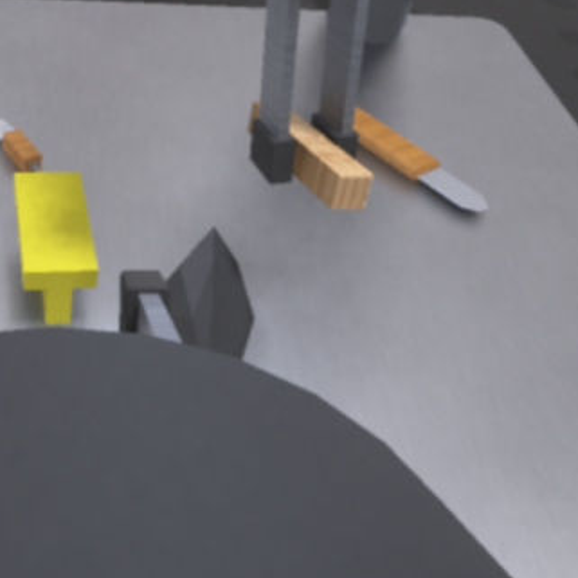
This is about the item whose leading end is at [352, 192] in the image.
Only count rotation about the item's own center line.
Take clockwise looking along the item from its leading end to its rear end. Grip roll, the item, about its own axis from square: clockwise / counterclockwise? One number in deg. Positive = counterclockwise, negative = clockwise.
-8
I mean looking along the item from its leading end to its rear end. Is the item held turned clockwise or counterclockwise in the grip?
Clockwise
